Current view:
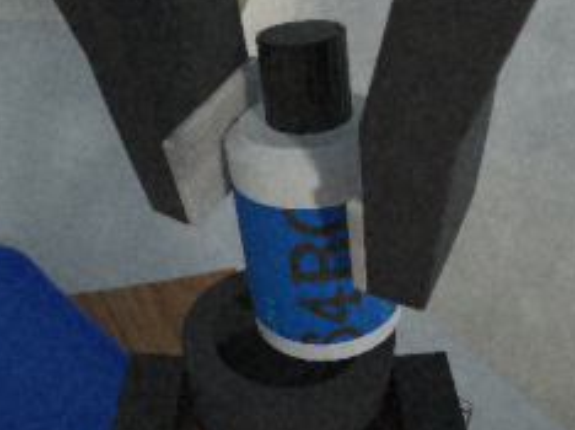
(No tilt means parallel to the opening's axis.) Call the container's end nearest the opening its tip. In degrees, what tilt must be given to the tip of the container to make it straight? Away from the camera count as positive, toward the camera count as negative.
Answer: +3°
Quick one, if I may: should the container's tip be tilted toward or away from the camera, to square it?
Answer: Away
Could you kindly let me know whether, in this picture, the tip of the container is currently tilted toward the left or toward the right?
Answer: The tip is tilted toward the right.
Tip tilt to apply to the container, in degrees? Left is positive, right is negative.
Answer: +6°
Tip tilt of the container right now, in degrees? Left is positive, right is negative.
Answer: -6°
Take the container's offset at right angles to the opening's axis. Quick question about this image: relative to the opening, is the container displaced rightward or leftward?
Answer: It's displaced rightward.
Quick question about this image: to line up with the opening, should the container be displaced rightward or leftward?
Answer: It should be displaced leftward.
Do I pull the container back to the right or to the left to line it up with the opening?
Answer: left
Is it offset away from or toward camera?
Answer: Away
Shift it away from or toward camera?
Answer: Toward
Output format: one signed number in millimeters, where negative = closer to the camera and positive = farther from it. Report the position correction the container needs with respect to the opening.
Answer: -1.6
